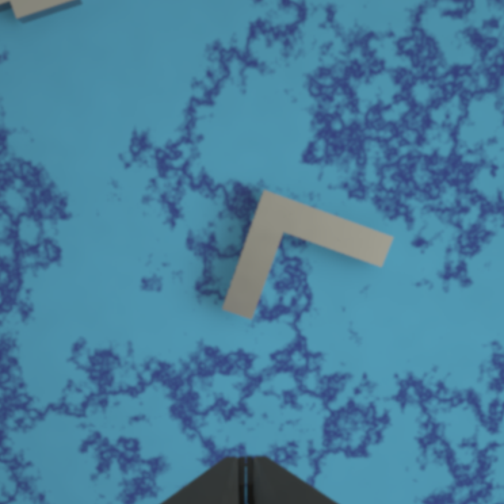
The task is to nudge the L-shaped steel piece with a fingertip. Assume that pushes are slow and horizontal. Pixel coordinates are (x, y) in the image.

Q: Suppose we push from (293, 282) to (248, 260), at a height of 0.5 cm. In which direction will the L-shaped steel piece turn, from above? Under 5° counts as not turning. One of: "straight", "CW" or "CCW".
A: CW
